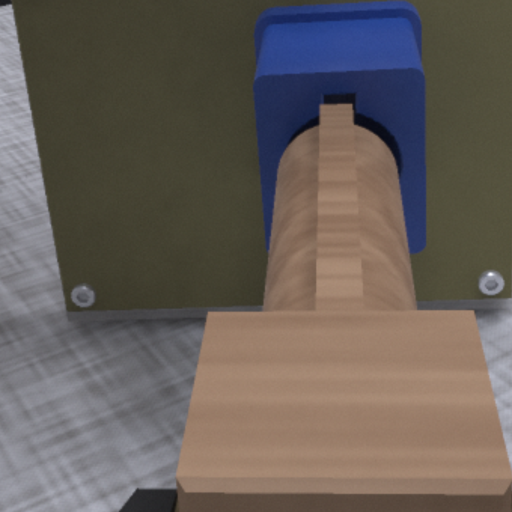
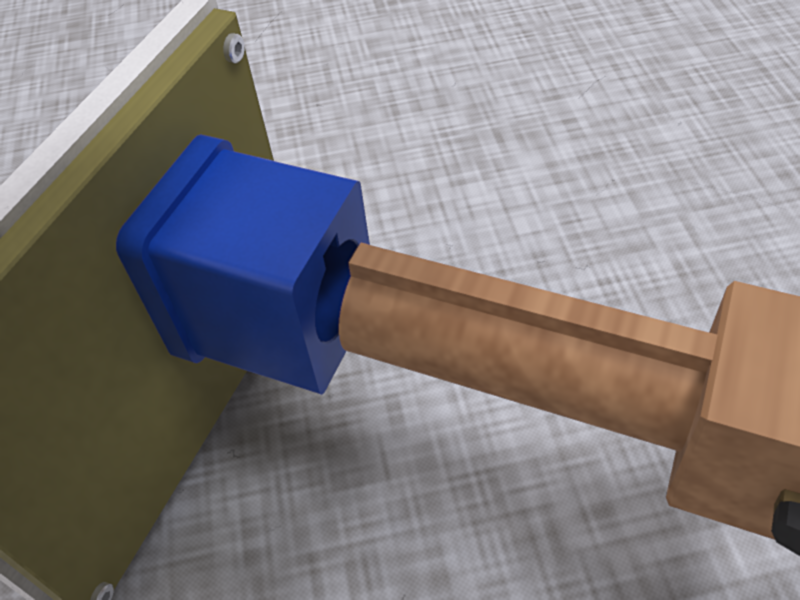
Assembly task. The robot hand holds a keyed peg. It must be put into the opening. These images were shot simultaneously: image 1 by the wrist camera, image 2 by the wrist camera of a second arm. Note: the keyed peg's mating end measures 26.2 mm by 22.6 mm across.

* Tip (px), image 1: (337, 178)
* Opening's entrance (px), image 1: (342, 167)
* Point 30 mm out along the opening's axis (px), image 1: (344, 243)
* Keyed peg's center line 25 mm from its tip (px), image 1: (338, 243)
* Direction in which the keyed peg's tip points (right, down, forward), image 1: [0.06, -0.42, 0.91]
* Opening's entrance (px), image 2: (339, 291)
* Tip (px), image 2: (362, 300)
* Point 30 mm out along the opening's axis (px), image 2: (471, 328)
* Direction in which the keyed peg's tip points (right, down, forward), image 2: [-0.92, -0.26, 0.29]
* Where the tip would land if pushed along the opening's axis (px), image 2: (337, 293)
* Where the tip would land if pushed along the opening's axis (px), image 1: (337, 165)

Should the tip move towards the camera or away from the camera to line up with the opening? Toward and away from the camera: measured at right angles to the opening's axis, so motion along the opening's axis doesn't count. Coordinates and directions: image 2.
Away

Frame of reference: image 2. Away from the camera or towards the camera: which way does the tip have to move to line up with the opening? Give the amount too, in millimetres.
0.9 mm away

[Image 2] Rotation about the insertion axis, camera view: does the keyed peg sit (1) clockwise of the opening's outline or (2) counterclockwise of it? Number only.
1

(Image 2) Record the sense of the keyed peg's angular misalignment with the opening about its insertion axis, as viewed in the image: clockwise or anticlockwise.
clockwise

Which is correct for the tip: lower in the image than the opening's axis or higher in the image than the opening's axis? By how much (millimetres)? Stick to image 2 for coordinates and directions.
0.5 mm lower

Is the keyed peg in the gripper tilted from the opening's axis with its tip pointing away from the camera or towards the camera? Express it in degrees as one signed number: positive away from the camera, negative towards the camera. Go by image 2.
0

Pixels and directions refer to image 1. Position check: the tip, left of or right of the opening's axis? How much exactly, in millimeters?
1.0 mm left

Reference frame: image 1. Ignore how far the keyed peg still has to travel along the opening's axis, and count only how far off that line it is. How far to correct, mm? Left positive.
-1.0 mm
